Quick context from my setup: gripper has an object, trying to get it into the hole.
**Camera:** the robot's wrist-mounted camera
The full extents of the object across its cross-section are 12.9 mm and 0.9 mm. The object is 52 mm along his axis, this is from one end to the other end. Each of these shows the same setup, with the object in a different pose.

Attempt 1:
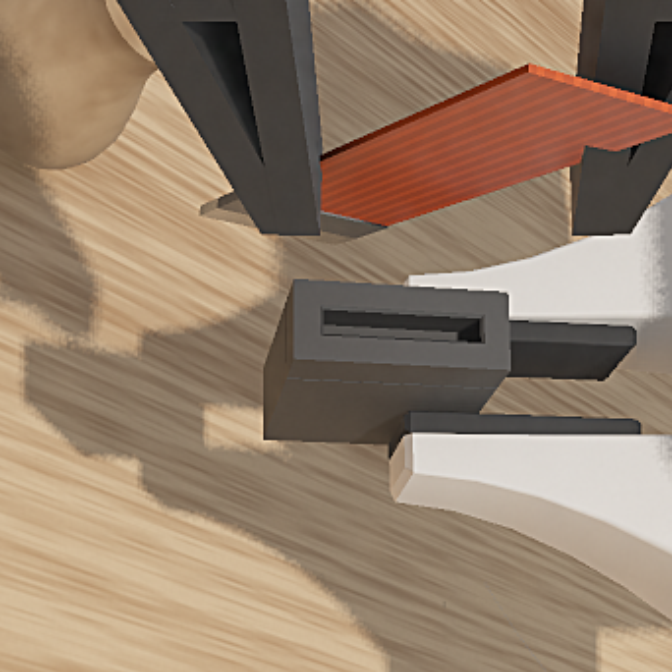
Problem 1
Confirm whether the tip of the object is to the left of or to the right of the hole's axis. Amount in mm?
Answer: 14.0 mm left
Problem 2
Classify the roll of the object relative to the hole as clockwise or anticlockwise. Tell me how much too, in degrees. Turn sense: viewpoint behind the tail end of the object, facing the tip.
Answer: 2° clockwise
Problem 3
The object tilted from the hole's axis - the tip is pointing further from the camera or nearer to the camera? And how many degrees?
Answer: 7° further
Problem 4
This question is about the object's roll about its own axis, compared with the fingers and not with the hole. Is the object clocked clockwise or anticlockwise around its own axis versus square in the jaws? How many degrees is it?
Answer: 6° clockwise
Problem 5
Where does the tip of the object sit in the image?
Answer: [269, 225]
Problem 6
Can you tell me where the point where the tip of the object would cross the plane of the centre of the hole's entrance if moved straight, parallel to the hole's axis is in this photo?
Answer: [265, 238]

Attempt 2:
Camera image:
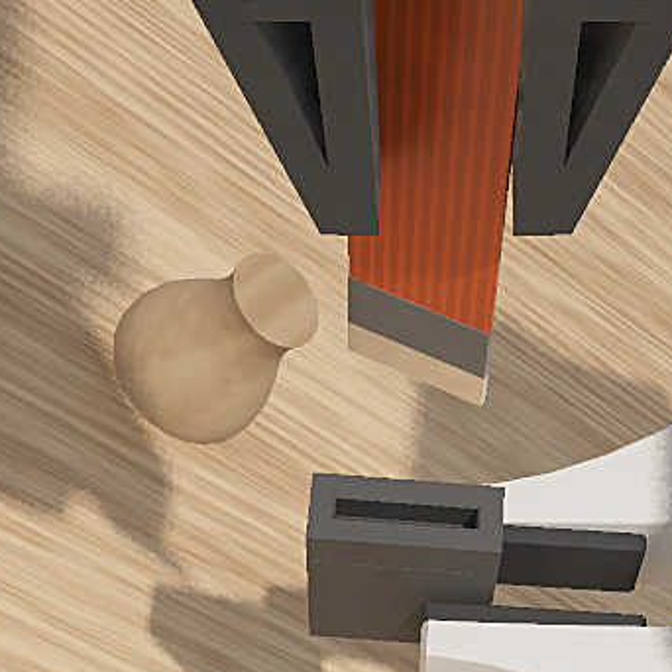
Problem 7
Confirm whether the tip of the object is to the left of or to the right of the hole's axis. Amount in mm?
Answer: 0.0 mm
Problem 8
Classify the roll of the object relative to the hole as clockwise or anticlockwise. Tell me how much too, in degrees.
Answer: 23° clockwise
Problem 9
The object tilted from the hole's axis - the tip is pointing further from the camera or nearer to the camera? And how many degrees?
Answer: 3° nearer
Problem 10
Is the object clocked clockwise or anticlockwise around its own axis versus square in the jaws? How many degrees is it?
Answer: 26° clockwise
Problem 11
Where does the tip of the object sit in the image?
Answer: [416, 374]
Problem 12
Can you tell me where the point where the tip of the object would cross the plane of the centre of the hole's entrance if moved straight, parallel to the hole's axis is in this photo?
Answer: [406, 511]

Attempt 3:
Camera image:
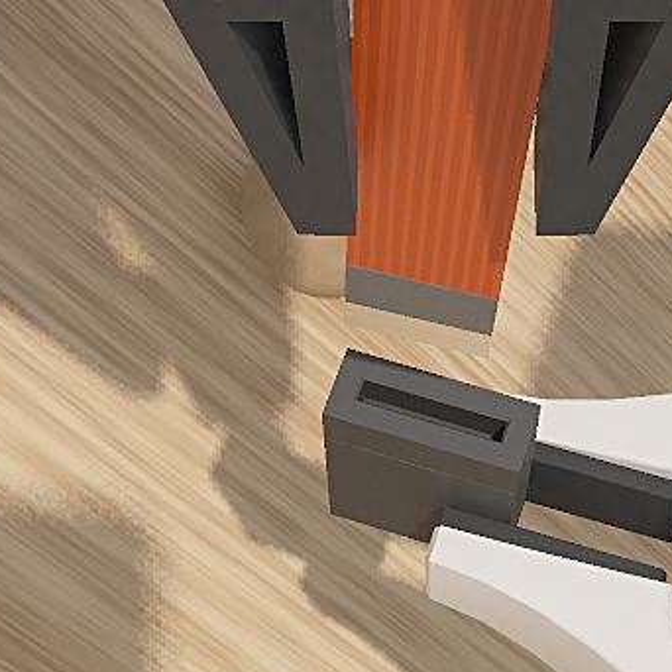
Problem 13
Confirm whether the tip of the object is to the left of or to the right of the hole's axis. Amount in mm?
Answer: 1.7 mm left
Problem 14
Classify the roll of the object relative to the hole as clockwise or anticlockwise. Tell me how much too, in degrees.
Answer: 5° anticlockwise
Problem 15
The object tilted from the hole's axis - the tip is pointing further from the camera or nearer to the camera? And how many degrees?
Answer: 1° further
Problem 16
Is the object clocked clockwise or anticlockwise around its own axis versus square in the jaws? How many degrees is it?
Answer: 13° clockwise
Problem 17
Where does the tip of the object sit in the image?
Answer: [416, 336]
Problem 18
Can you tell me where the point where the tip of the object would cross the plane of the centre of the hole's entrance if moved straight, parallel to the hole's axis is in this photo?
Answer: [414, 405]

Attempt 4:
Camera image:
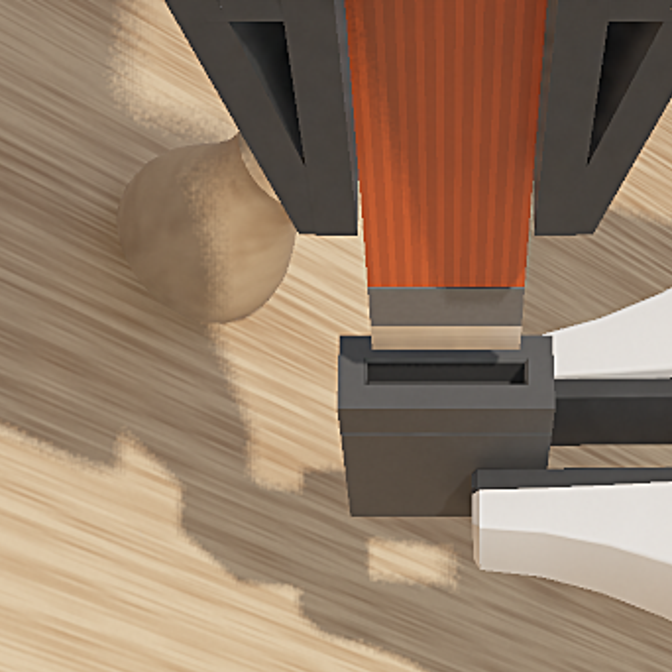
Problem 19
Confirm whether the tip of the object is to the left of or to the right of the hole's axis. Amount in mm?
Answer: 0.0 mm
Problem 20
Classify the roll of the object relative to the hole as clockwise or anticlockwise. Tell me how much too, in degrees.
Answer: 0°
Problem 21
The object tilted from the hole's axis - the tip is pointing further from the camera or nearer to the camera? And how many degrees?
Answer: 0°
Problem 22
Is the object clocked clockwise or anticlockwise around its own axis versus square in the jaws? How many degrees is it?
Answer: 0°
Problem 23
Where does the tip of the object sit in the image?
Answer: [446, 344]
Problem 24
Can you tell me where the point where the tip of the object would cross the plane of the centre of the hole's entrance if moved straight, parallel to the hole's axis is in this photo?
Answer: [446, 371]
